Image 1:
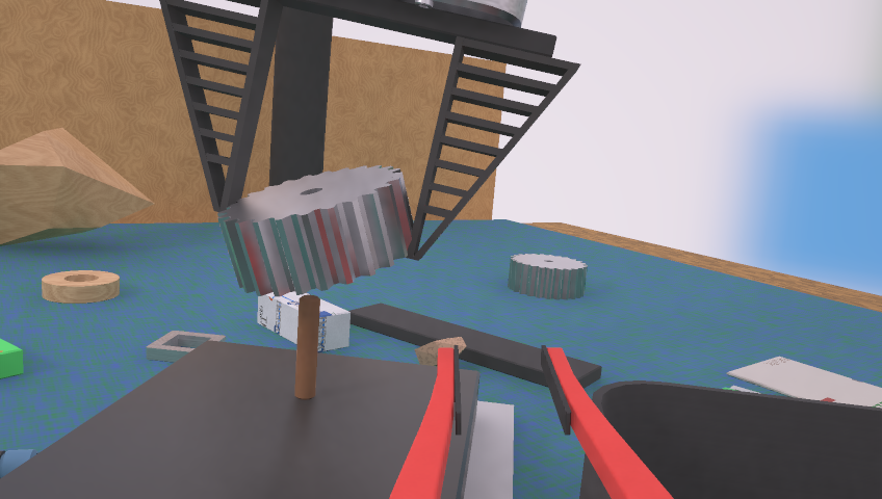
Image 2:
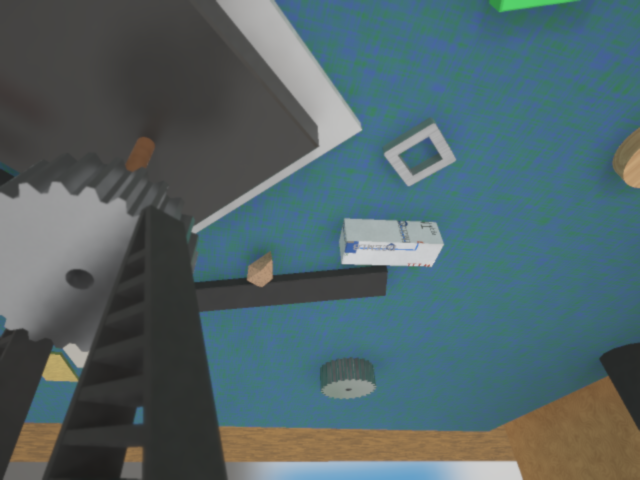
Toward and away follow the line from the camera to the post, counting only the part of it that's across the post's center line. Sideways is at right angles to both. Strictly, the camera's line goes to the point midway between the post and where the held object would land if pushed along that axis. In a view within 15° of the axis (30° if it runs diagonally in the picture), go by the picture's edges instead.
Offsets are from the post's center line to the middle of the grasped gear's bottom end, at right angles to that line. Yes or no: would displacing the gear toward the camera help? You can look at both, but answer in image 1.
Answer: Yes
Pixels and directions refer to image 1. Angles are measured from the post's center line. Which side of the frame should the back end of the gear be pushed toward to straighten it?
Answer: Right
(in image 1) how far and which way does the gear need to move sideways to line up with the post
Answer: 5 mm left
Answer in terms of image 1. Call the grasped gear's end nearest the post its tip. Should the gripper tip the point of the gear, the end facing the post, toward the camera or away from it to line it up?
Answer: Toward the camera
